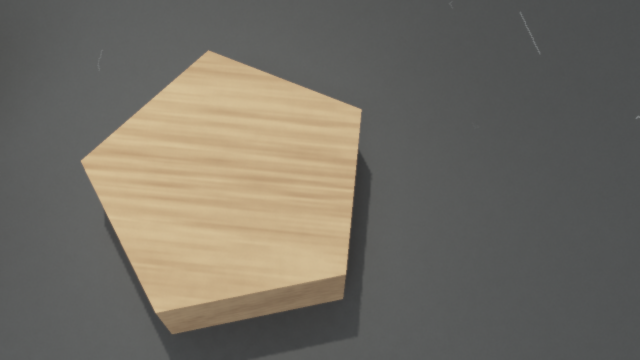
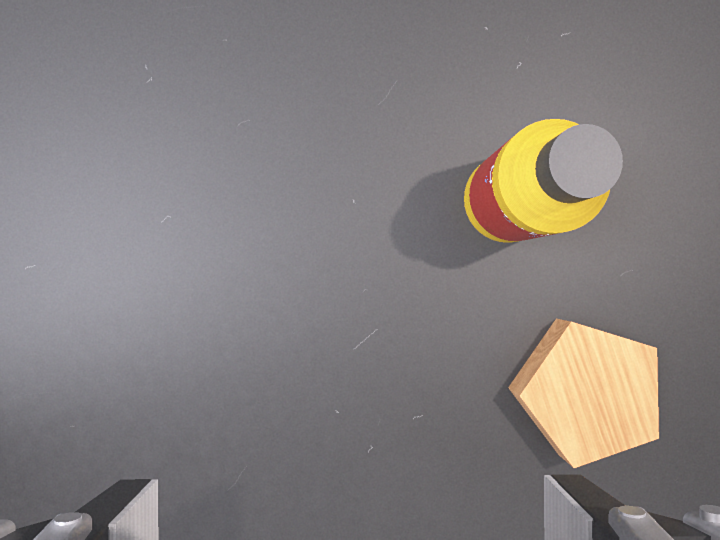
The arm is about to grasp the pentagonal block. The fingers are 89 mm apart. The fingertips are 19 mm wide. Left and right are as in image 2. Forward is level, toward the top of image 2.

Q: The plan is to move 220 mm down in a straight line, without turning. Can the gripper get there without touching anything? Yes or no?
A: No
